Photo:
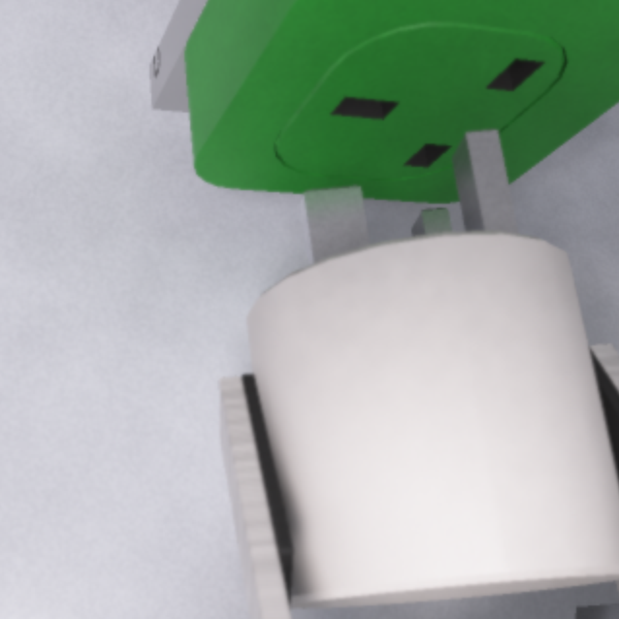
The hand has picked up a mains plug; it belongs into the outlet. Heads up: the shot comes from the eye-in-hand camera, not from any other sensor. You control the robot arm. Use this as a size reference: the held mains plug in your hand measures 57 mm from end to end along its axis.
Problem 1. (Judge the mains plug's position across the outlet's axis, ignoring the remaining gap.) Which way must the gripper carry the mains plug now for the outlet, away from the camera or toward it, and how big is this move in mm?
Away from the camera, 2.8 mm.

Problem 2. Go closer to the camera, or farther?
Farther.

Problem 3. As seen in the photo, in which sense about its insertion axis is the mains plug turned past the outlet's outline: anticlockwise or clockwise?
anticlockwise

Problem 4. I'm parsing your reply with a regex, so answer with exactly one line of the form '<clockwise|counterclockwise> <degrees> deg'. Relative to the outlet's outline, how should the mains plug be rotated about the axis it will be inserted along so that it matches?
clockwise 17 deg

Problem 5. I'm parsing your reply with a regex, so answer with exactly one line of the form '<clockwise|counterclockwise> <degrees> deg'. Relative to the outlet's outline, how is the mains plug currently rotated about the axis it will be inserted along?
counterclockwise 17 deg

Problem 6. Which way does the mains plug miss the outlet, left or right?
left

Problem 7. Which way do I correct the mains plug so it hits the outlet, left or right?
right

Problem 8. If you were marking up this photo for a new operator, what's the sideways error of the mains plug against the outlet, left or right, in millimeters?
Left, 5.4 mm
